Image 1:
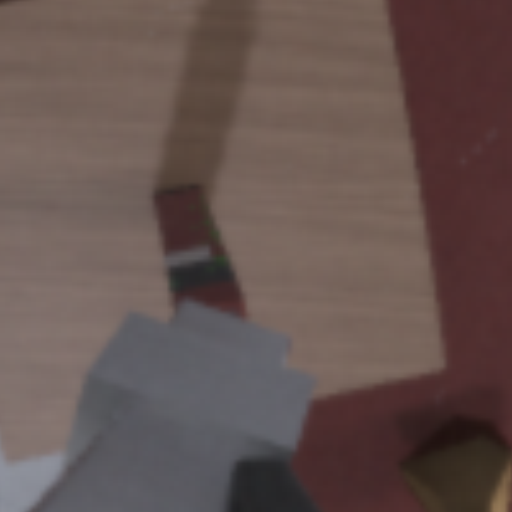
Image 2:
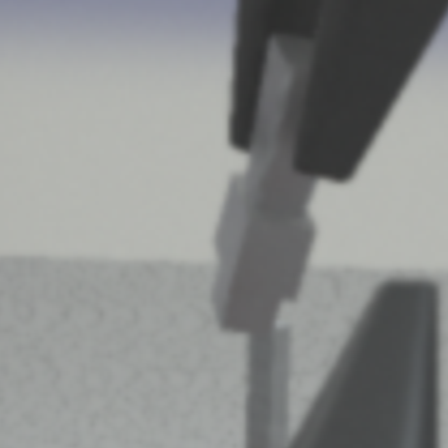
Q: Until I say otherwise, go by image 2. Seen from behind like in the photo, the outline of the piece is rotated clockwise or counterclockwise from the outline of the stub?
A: clockwise

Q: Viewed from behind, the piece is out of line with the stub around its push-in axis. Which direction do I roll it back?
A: Counterclockwise

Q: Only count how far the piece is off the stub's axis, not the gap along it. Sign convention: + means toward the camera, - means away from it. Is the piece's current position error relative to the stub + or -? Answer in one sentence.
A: The error is +.

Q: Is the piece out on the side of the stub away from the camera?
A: No

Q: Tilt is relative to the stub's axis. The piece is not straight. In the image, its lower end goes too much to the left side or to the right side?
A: left

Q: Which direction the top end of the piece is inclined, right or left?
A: It is inclined to the right.

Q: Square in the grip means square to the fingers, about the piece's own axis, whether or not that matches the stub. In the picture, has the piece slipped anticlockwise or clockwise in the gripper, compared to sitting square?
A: clockwise

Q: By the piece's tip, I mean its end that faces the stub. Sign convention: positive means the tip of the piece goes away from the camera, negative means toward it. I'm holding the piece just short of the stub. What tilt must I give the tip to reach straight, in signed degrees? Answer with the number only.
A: -12

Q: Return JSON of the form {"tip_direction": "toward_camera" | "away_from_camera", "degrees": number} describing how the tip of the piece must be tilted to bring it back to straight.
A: {"tip_direction": "toward_camera", "degrees": 12}

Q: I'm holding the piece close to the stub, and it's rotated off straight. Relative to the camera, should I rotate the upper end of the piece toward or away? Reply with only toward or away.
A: away

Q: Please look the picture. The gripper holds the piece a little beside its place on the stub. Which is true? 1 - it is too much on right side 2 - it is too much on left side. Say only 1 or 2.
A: 2
